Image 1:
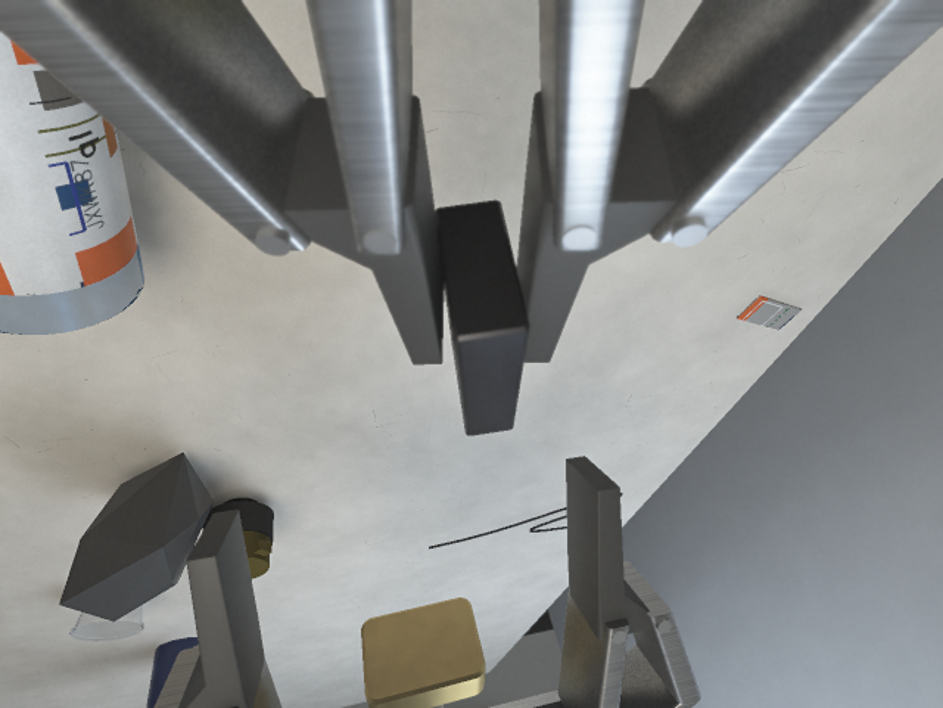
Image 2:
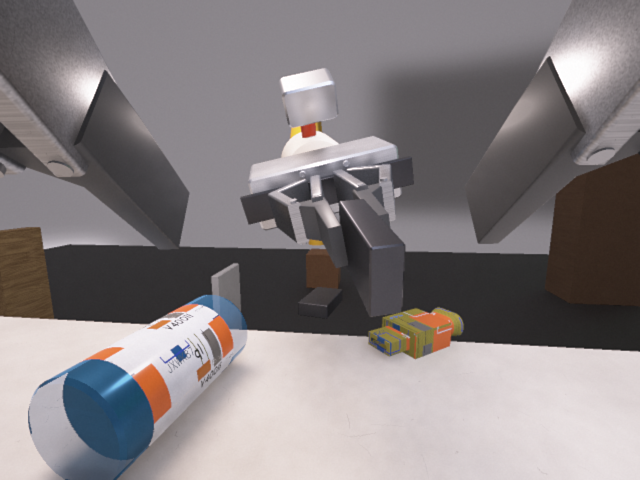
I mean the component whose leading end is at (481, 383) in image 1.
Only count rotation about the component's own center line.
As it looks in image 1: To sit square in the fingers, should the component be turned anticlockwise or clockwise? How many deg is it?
Clockwise, 8 deg
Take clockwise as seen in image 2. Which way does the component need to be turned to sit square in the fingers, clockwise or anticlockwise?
Anticlockwise
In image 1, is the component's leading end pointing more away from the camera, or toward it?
Away
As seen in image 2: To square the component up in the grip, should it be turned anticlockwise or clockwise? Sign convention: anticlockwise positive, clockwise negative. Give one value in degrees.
8
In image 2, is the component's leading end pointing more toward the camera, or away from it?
Toward
